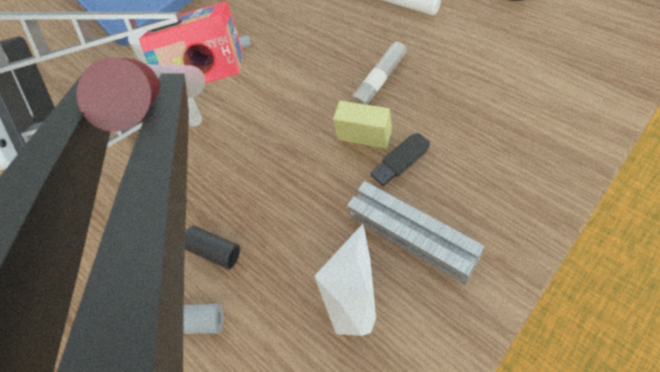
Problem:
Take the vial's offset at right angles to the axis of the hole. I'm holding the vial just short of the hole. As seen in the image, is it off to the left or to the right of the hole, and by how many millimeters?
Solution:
To the right, 1.7 mm
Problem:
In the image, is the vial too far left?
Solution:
No
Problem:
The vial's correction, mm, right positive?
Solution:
-1.7 mm
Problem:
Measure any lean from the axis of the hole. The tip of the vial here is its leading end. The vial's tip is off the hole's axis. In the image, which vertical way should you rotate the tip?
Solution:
Up
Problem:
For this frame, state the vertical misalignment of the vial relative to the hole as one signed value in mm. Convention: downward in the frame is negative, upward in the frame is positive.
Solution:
+1.6 mm
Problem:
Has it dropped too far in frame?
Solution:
No
